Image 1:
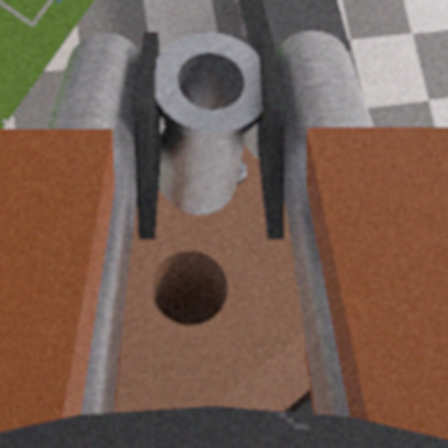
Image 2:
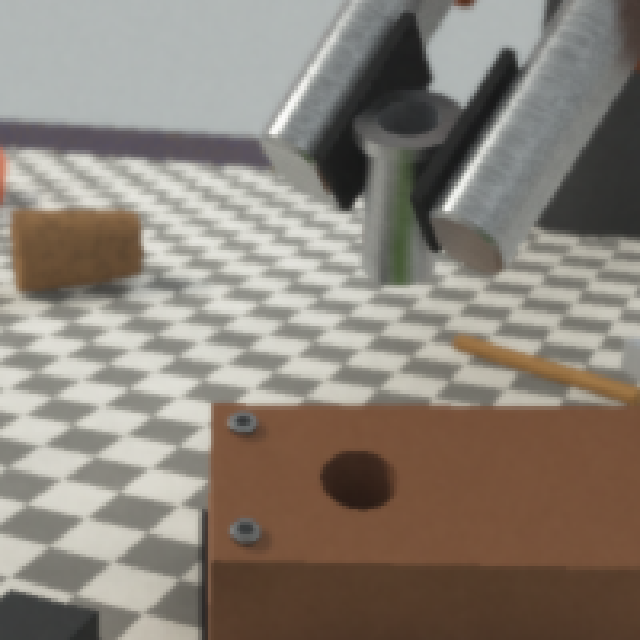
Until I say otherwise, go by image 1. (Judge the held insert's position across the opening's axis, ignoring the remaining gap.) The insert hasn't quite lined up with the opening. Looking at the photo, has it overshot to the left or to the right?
It has overshot to the right.
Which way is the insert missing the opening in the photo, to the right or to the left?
It's missing it to the right.
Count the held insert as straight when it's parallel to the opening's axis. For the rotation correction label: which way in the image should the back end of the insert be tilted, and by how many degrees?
Left, 5°
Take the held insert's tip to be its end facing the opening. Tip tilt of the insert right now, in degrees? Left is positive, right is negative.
+5°
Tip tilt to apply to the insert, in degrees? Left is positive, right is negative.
-5°
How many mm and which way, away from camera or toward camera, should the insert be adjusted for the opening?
4 mm away from the camera.
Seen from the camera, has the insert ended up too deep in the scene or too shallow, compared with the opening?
Too shallow
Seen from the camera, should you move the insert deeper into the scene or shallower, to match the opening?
Deeper
